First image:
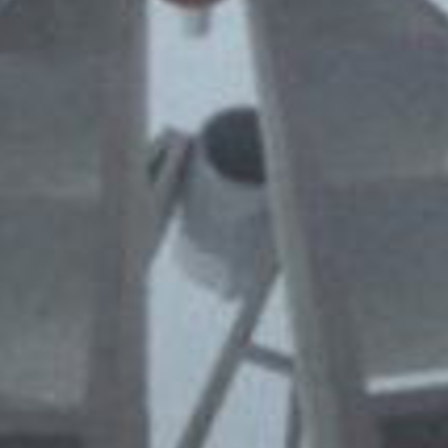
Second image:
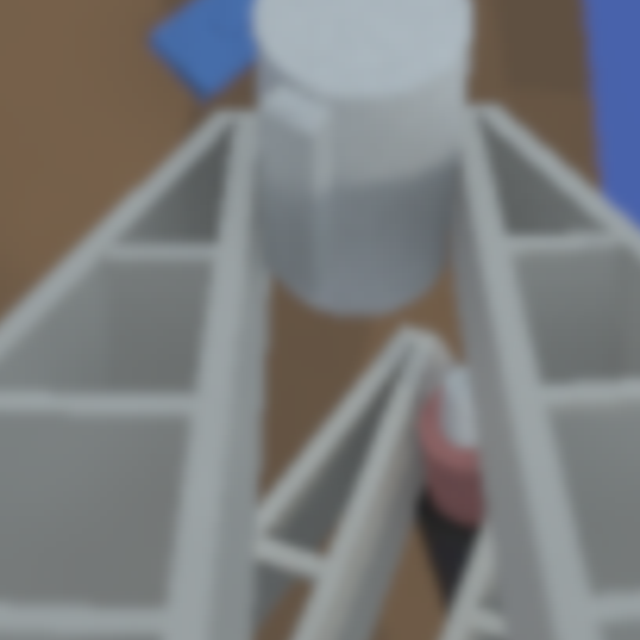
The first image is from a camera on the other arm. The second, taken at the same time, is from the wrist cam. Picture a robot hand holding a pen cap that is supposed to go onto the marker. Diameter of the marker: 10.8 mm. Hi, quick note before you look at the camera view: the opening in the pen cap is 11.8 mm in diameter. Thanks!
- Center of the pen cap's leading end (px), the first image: (250, 147)
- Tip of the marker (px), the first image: (196, 28)
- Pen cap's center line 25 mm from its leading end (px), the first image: (224, 241)
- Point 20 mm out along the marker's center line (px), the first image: (200, 133)
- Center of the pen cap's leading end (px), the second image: (357, 240)
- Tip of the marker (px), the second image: (462, 382)
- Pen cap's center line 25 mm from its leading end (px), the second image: (362, 43)
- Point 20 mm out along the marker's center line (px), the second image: (437, 267)
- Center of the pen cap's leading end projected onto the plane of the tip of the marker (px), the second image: (393, 371)
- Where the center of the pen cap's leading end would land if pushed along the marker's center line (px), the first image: (250, 31)
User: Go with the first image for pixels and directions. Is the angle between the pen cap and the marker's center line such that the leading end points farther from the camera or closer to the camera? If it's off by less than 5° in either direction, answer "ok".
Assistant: ok
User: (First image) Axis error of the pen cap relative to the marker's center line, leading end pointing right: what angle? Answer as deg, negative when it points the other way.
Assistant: 8
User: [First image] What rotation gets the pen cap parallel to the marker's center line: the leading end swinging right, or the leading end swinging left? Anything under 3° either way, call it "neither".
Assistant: Left
